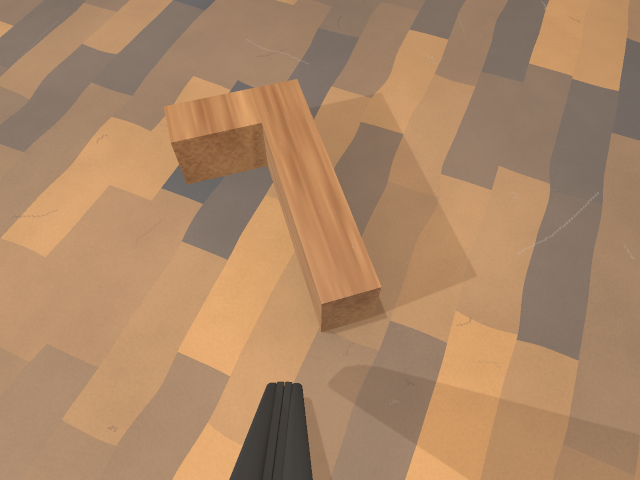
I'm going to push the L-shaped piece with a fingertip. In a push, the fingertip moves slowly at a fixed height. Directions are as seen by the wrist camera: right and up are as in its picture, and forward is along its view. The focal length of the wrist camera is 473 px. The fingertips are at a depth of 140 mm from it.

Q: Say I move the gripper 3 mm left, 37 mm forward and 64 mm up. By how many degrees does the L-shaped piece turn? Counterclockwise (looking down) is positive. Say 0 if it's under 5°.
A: 10

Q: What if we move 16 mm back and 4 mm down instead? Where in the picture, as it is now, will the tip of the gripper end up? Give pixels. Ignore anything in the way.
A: (280, 424)

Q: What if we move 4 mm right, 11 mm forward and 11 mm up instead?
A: (300, 344)
